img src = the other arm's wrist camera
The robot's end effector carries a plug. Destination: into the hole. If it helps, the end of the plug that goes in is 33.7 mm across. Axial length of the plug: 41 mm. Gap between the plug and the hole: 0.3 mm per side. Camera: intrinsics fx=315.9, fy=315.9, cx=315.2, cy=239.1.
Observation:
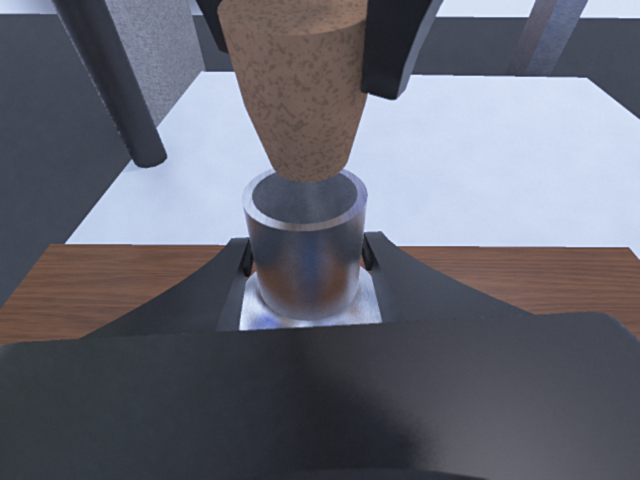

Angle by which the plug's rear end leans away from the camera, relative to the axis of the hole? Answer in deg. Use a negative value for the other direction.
-12

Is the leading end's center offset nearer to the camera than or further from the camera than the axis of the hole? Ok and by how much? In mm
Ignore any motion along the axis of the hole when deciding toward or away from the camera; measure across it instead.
further, 6.9 mm

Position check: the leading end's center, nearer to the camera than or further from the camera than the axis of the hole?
further

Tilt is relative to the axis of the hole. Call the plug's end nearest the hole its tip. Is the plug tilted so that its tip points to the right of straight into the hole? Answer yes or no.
yes

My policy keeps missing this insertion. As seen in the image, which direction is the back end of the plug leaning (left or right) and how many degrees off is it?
Left, 2 degrees
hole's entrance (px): (304, 191)
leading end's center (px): (309, 155)
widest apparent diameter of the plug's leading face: 79 px
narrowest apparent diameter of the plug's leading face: 50 px
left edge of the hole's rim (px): (252, 193)
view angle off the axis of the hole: 58°
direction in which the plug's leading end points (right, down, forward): [0.04, 0.60, 0.80]
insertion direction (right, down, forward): [0.02, 0.76, 0.65]
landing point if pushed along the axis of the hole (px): (310, 180)
